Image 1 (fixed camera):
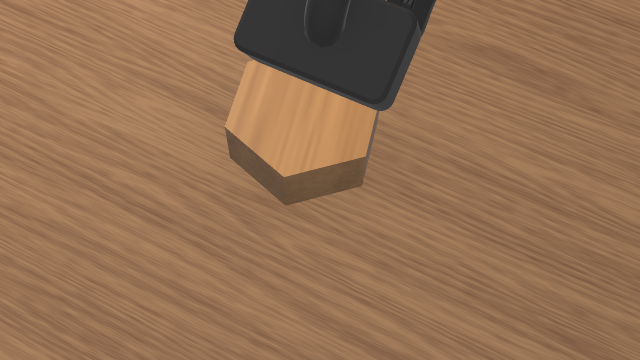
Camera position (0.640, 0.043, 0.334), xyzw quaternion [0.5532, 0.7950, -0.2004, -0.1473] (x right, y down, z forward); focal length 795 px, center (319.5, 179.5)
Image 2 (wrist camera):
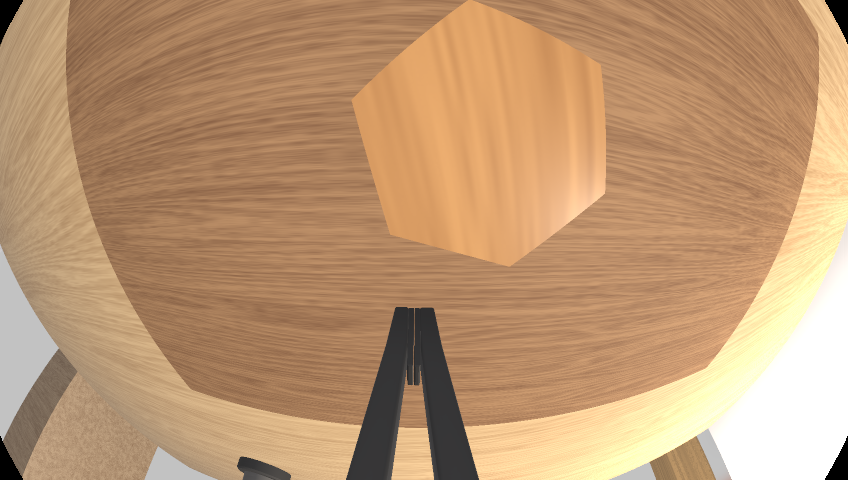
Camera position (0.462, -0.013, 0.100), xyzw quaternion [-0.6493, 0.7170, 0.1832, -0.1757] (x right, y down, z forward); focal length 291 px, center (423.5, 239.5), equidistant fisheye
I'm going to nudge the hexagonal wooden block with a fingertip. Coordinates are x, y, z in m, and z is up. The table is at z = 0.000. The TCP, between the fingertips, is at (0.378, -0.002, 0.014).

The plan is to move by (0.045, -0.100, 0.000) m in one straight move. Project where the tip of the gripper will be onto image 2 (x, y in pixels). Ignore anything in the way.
(651, 201)

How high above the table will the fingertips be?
0.014 m

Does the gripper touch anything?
No
